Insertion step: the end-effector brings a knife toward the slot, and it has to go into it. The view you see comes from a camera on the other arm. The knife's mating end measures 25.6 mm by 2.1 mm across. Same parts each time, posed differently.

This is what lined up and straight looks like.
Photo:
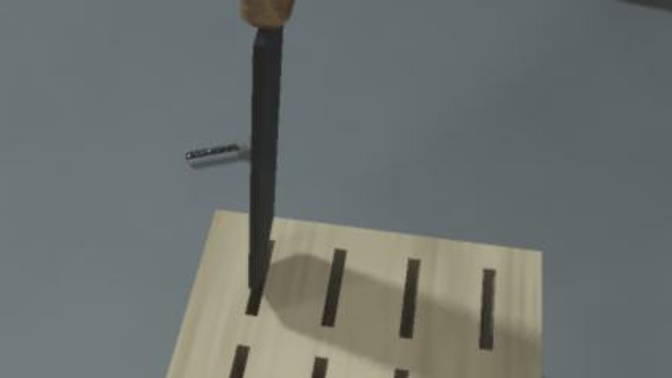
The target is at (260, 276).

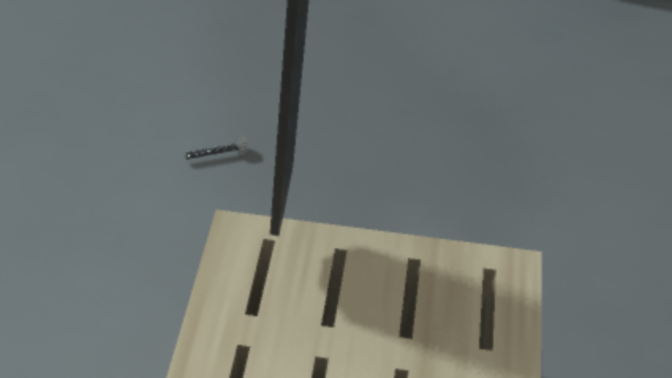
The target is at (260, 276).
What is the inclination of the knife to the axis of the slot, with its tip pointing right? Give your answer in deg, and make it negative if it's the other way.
-1
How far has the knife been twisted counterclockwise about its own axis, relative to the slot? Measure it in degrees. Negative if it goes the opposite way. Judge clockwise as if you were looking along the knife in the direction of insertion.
1
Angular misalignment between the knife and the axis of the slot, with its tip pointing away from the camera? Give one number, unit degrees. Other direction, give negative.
-2
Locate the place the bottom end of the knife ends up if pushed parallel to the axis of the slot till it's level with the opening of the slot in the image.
(277, 256)
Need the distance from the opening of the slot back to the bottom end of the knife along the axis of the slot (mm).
12 mm

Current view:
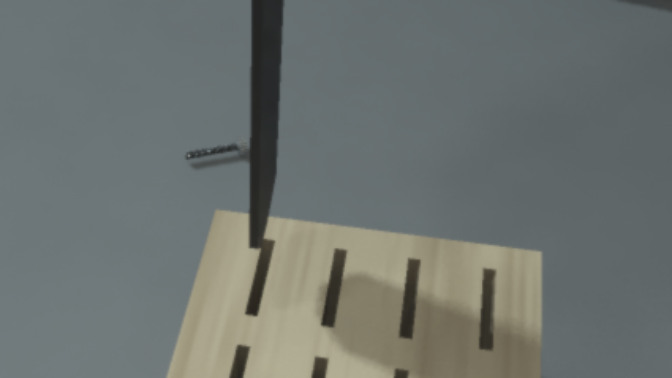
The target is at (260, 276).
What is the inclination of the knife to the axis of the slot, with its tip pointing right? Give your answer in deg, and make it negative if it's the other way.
0
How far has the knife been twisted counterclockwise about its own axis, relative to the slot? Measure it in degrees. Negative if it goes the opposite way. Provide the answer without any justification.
0
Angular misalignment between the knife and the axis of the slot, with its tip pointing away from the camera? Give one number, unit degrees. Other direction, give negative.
0
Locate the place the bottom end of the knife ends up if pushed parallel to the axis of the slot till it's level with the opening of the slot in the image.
(260, 276)
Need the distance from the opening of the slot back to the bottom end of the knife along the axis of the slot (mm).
15 mm

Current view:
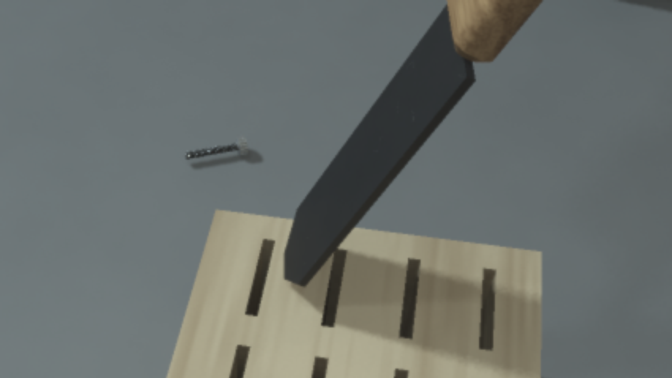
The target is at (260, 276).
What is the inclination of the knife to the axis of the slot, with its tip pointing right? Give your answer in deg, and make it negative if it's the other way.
-25
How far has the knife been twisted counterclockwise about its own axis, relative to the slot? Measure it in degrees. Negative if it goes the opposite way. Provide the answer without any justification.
9
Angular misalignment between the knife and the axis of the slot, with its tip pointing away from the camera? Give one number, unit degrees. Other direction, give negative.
0
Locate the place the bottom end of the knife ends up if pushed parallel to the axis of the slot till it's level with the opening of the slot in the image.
(285, 270)
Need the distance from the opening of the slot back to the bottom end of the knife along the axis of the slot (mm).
2 mm

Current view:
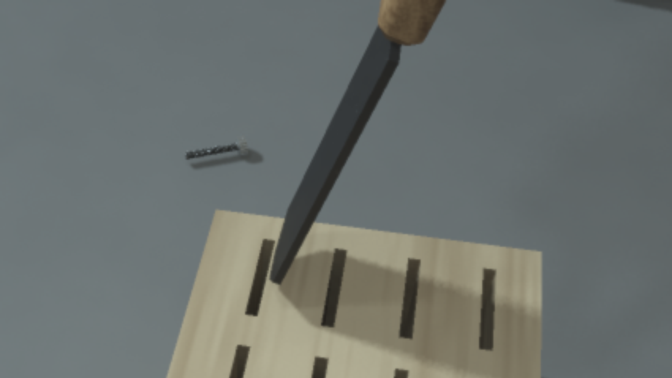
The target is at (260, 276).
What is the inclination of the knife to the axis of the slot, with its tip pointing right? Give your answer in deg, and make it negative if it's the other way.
-17
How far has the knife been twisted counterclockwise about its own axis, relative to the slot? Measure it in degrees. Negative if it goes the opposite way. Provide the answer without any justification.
1
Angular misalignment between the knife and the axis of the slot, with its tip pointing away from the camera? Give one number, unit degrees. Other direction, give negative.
2
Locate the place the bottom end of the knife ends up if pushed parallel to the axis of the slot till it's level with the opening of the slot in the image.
(273, 272)
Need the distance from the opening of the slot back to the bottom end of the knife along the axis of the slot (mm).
2 mm

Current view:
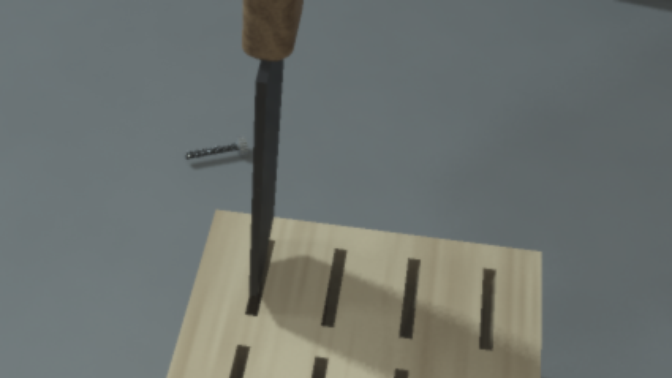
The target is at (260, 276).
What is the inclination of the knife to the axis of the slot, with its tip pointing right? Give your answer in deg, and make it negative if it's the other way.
0
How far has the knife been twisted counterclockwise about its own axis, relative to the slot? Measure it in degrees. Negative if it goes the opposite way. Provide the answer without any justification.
1
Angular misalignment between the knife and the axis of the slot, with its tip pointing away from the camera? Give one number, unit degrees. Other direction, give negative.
6
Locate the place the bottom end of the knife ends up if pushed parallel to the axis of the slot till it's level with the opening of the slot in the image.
(260, 275)
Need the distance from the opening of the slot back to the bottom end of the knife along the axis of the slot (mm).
1 mm

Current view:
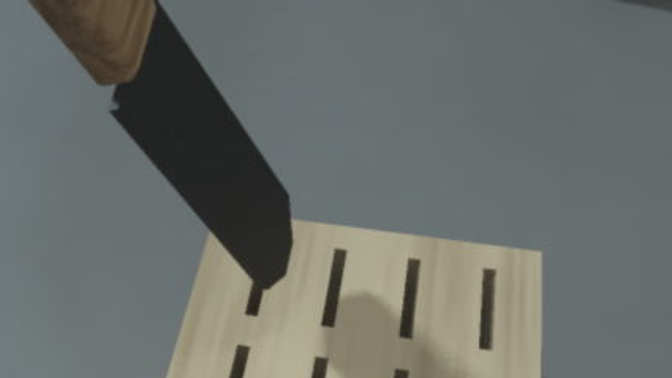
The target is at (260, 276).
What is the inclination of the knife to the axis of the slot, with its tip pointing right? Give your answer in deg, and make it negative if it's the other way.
24
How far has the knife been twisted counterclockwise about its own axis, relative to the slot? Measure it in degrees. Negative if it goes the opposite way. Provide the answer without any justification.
-4
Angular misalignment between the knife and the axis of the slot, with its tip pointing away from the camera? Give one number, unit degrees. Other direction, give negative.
12
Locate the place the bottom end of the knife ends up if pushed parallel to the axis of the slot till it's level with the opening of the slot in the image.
(285, 292)
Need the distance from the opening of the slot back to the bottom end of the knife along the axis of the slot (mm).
12 mm
